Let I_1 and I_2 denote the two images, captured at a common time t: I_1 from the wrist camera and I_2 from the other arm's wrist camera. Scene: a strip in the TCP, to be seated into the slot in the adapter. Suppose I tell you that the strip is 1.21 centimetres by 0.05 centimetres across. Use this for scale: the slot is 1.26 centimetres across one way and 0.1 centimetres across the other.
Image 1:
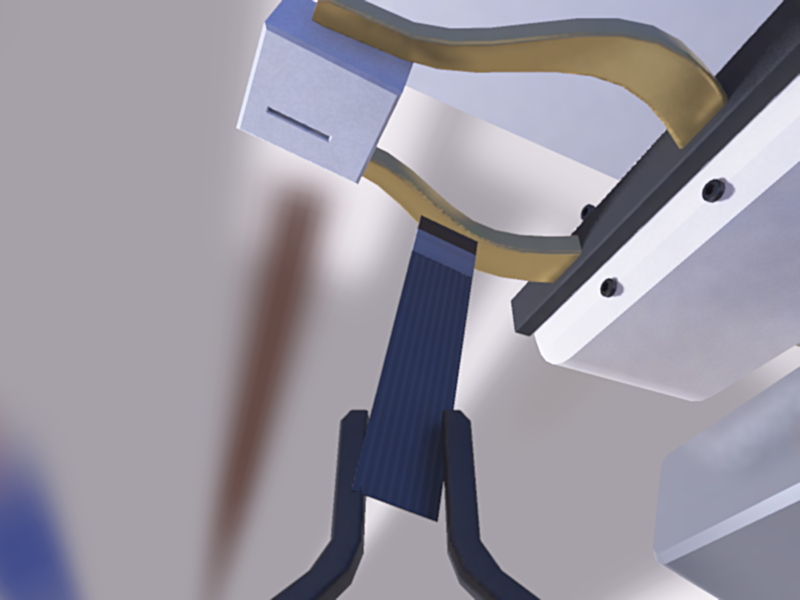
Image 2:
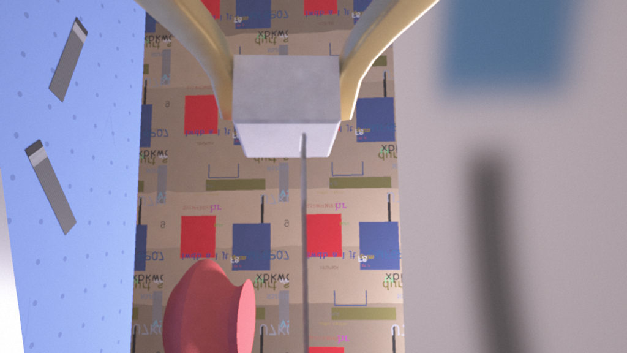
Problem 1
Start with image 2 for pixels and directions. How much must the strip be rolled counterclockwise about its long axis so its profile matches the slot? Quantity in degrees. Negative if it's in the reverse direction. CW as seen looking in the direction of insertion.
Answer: 0
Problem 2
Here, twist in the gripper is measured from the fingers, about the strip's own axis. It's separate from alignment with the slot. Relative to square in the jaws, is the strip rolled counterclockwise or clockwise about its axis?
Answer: clockwise
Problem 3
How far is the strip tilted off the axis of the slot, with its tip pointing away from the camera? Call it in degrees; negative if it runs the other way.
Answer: 0
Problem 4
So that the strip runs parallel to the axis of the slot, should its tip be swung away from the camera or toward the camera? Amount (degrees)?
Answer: 0°
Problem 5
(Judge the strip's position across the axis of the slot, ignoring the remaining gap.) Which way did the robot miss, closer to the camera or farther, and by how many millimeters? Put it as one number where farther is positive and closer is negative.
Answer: -33.5 mm
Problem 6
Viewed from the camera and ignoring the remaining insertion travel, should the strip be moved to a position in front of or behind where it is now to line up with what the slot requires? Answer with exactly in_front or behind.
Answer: behind
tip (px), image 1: [449, 229]
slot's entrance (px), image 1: [298, 124]
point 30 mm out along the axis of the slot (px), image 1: [243, 222]
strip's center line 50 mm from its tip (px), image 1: [402, 469]
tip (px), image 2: [302, 145]
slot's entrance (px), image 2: [303, 145]
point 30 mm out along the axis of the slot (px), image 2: [305, 267]
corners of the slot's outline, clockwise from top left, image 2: [301, 136], [306, 136], [304, 152], [300, 152]
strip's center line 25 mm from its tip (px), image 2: [305, 306]
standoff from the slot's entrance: 0.0113 m
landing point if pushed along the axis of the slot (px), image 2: [301, 82]
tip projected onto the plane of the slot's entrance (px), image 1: [456, 193]
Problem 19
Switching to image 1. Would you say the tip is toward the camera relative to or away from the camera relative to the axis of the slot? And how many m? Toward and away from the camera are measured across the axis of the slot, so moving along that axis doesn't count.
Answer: away, 0.0019 m
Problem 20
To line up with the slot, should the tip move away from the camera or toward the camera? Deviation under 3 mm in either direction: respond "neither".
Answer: neither
